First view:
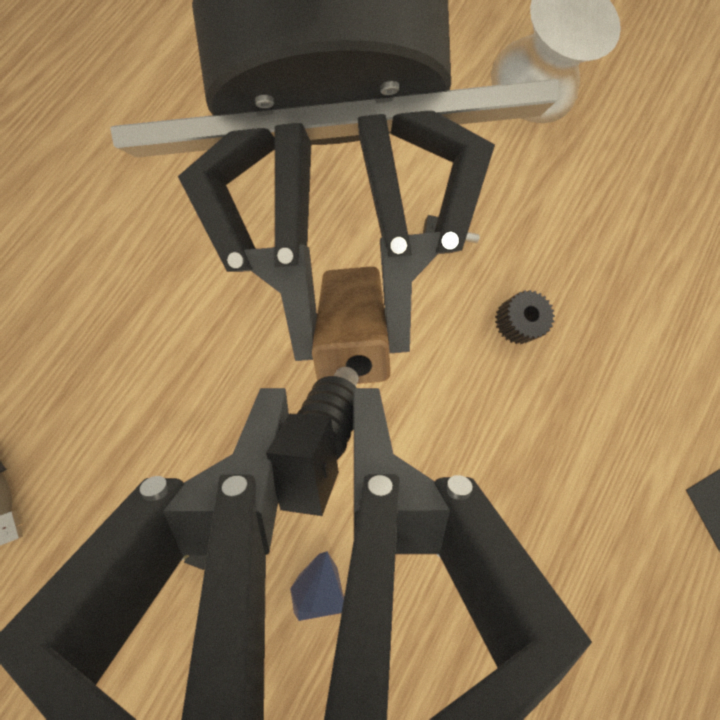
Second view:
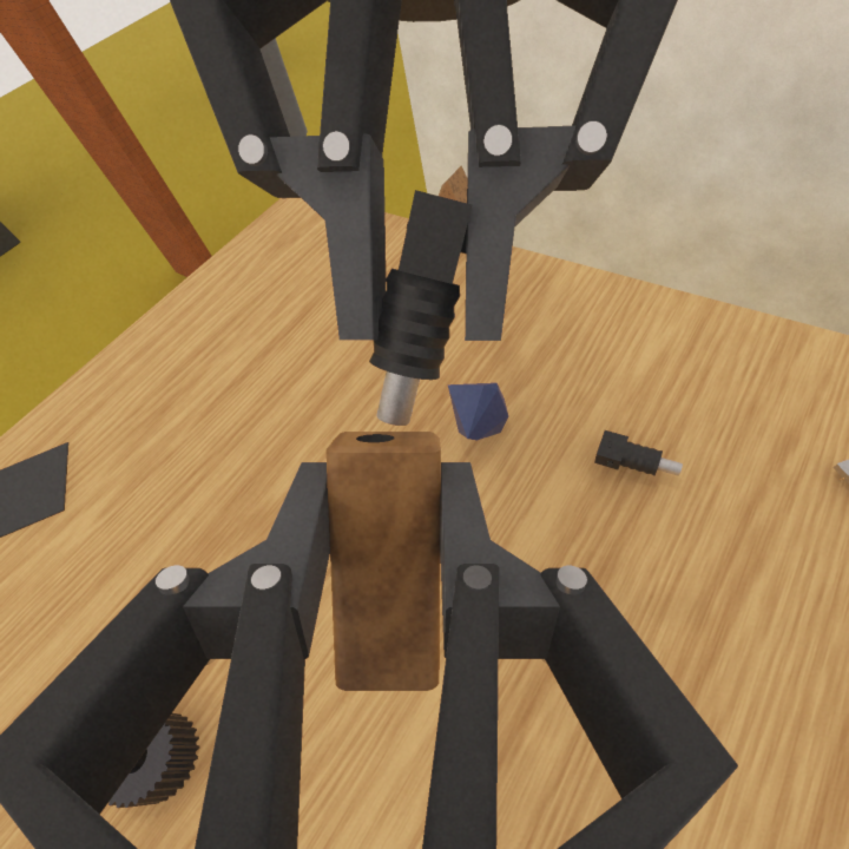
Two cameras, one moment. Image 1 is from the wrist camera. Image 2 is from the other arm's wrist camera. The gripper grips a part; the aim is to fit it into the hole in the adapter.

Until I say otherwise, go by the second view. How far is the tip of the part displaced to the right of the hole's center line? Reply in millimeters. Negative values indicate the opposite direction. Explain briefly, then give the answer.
Tip at (392, 419), hole at (375, 438)
Gap along the axis ≈ 3.8 mm
Pushed straight in, it lands at (393, 437)
Its miss has a component of 17.7 px to the right
Scale that way ≈ 4.68 px/mm
Offset = 17.7 / 4.68 = 3.8 mm
Answer: +3.8
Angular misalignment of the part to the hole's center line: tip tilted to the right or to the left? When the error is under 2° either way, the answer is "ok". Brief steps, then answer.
Tip at (392, 419)
30 mm back along its center line: (425, 277)
If it were straight, that would be at (391, 273)
The difference has a component of 33.7 px to the right
At about 5.03 px/mm, that's 33.7 / 5.03 = 6.7 mm
Its tail end leans asin(6.7 / 30) = 13° that way, so its tip points to the left
Answer: left
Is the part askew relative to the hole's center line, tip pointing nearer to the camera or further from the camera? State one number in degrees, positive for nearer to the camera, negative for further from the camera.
-7
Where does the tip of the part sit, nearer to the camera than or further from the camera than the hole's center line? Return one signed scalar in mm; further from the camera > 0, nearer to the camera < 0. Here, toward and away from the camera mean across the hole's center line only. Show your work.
The second view: tip at (392, 419), hole at (375, 438)
The first view: tip at (347, 376), hole at (358, 365)
Let g be the gap along the axis, d the offset away from the second view's camera, and s the offset to the right in the second view
s ≈ 3.8 mm
In the second view it looks 3.8 mm out along the axis: 0.98 g + 0.22 d = 3.8
In the first view it looks 3.2 mm out along the axis: 0.6 g + 0.79 d + 0.13 s = 3.2
Solving: g = 3.7 mm, d = 0.6 mm
Answer: +0.6
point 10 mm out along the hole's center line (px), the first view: (359, 386)
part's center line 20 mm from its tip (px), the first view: (327, 417)
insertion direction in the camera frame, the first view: [-0.01, -0.59, 0.81]
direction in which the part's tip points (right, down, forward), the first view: [0.23, -0.50, 0.83]
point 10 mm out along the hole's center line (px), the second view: (374, 391)
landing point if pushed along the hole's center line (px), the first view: (347, 369)
